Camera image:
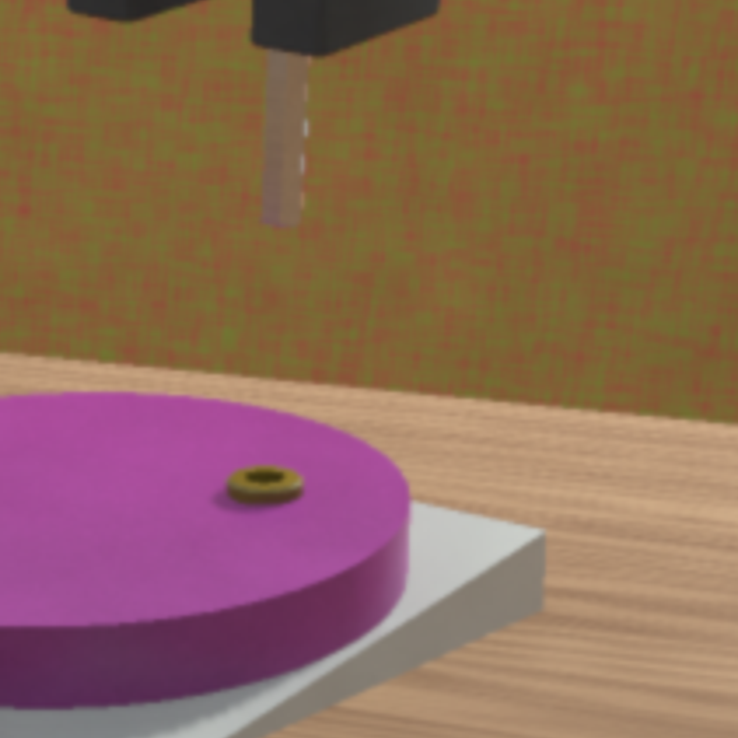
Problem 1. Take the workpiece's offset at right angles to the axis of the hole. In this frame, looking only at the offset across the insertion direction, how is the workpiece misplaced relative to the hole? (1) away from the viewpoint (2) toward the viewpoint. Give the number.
1
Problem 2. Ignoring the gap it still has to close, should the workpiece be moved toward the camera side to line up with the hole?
Yes
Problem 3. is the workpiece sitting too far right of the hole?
yes
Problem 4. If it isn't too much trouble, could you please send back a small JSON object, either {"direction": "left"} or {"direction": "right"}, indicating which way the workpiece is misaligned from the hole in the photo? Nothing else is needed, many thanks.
{"direction": "right"}
